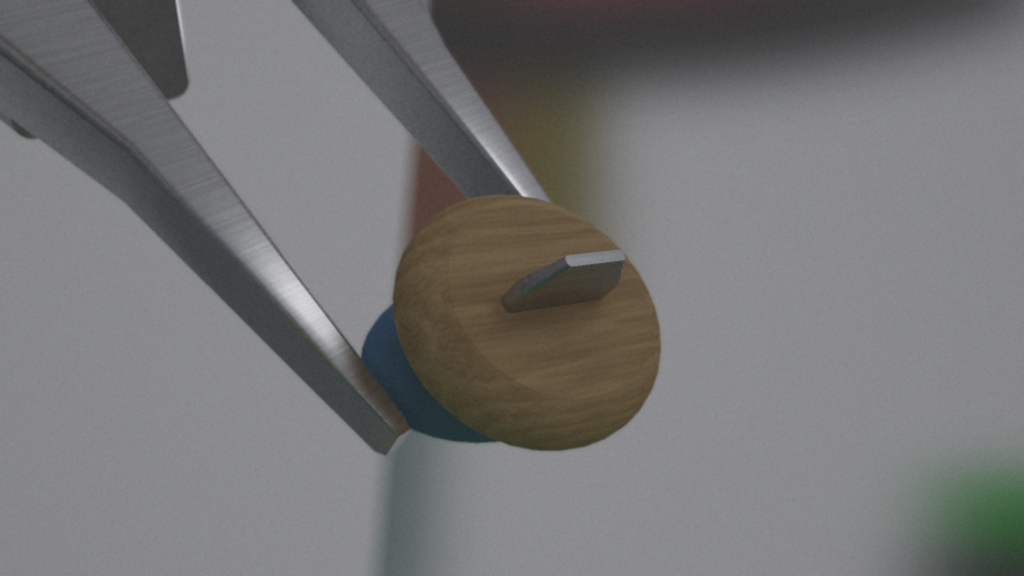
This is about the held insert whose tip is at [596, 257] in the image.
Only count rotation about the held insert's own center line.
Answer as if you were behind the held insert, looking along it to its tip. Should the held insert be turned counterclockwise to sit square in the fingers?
no

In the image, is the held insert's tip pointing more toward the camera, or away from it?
toward
